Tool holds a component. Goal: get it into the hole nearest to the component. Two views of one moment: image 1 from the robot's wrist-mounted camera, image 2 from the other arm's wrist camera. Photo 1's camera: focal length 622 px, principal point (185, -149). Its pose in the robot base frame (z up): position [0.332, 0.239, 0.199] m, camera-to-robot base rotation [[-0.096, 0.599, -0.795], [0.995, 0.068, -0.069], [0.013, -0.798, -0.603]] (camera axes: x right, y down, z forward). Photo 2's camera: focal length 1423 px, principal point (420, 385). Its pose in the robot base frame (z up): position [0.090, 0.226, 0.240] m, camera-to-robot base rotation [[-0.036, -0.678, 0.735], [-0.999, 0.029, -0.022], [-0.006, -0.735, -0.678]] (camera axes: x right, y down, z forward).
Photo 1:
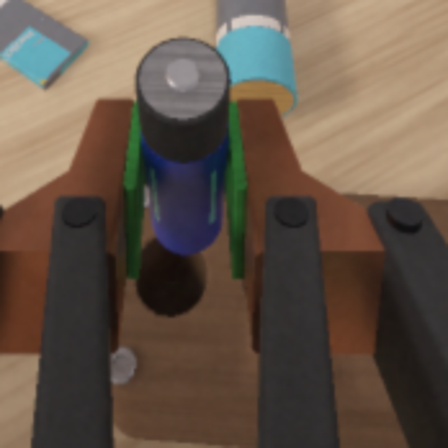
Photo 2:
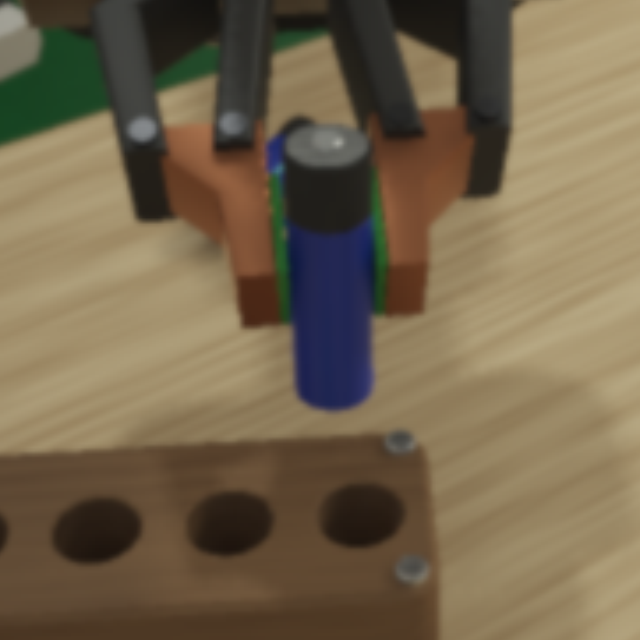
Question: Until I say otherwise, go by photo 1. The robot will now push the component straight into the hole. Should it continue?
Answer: Not yet. Shift the component 3.3 mm left and 1.1 mm away from the camera. Then slide it straight in.
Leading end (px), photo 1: (187, 214)
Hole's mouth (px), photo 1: (170, 272)
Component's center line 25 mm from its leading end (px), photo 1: (185, 156)
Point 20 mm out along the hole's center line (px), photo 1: (170, 236)
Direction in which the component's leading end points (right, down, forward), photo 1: [0.01, 0.78, 0.63]
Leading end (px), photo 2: (334, 386)
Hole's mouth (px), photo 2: (359, 513)
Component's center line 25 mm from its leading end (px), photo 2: (330, 273)
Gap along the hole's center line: 33.0 mm
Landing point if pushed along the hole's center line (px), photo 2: (342, 510)
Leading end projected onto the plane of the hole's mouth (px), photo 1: (185, 278)
